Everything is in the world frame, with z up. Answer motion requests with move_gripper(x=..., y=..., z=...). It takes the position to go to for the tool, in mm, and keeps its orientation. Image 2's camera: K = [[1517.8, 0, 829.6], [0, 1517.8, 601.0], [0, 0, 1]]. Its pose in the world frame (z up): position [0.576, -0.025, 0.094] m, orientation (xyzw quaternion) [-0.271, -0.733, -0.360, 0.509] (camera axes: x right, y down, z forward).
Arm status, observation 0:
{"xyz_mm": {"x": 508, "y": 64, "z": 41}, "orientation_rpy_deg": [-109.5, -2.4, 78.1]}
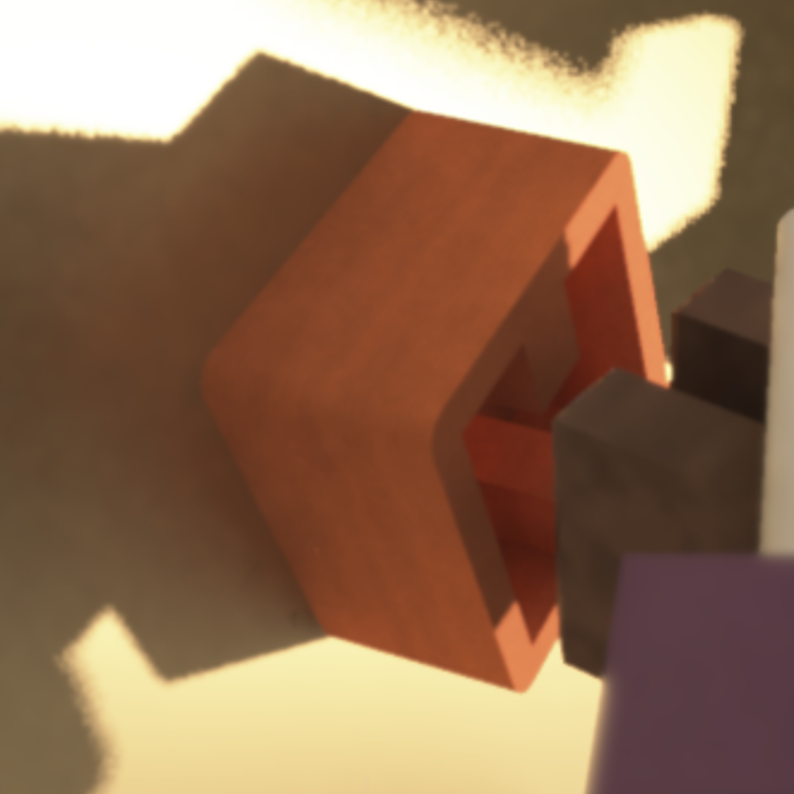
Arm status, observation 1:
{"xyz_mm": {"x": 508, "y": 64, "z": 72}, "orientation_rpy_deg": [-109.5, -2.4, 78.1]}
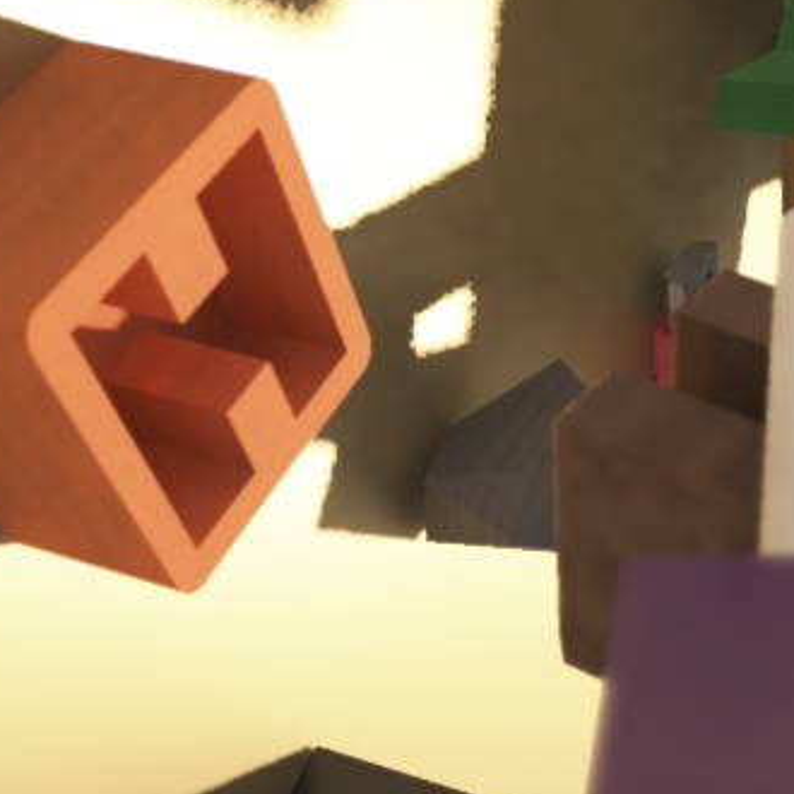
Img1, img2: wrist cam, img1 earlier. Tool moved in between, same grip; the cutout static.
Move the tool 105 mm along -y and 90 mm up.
move_gripper(x=508, y=-41, z=162)
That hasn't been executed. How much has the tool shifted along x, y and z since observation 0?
{"x": 0, "y": 0, "z": 31}
